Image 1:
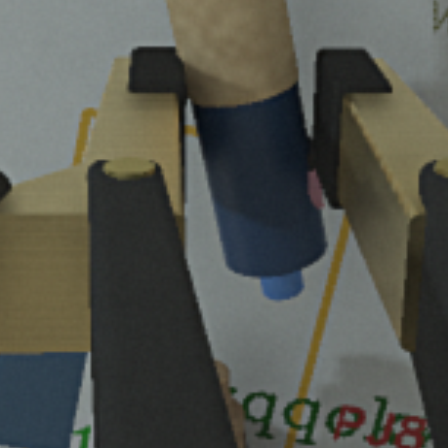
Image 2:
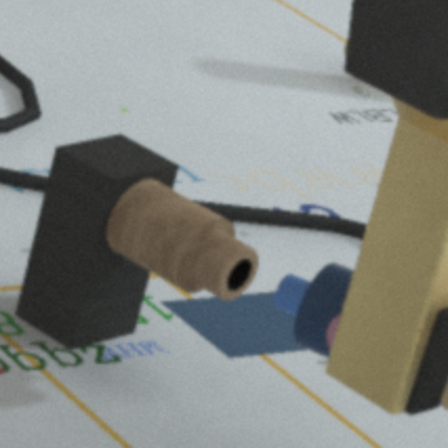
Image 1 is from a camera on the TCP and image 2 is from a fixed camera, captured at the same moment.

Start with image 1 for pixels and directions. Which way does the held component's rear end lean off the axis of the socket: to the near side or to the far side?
near side
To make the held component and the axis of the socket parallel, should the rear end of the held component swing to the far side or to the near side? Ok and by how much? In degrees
3° to the far side
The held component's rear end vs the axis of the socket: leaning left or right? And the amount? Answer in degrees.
10° left
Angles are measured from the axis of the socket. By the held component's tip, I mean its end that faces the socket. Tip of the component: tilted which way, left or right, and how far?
10° to the right
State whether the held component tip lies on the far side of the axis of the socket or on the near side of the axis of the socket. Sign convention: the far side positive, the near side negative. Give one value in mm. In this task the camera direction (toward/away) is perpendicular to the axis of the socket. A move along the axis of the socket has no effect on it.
-7.2
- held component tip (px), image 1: (283, 290)
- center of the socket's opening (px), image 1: (196, 371)
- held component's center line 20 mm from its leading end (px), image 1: (258, 163)
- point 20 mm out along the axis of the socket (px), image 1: (193, 251)
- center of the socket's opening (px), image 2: (239, 274)
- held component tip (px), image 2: (283, 290)
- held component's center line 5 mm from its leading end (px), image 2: (311, 301)
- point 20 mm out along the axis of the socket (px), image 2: (332, 328)
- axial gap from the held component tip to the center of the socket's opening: 17.1 mm
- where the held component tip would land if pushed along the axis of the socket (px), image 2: (202, 244)
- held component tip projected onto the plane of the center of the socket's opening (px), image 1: (283, 395)
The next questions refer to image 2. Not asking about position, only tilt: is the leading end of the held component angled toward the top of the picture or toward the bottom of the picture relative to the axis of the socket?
down
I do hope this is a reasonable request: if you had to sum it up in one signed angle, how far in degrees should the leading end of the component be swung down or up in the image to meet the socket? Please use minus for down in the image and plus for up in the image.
+7°
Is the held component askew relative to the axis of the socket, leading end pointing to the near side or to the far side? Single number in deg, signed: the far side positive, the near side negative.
-8
